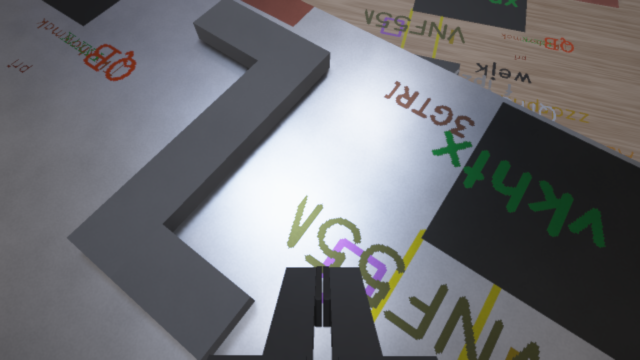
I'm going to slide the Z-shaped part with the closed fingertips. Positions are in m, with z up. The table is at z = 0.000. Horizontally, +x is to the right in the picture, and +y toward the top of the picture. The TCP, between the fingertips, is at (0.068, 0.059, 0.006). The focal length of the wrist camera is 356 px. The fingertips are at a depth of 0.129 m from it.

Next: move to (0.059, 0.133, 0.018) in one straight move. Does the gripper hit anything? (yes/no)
no
